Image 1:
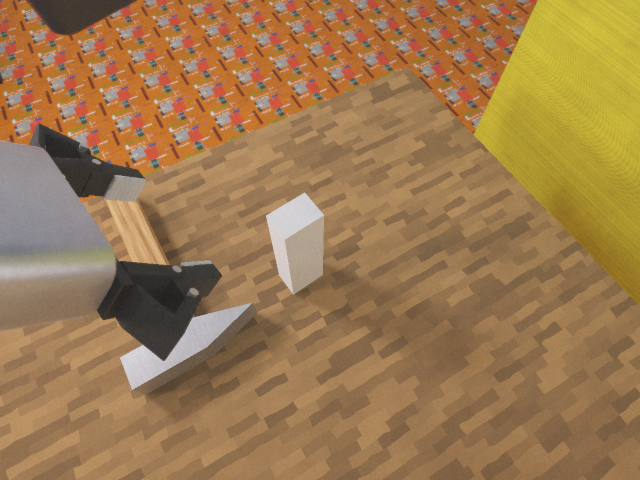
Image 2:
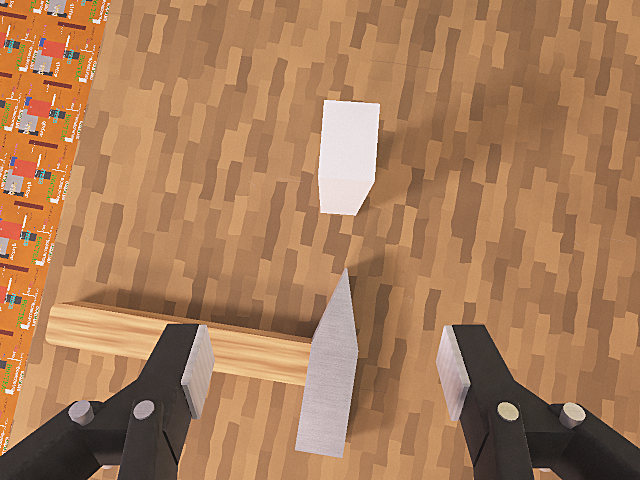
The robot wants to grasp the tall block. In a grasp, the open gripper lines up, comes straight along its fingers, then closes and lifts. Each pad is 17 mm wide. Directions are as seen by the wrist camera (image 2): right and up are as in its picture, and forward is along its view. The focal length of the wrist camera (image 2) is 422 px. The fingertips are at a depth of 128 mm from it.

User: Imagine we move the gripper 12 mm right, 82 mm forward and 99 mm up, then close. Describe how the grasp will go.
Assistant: It's held firmly, and lifts cleanly.
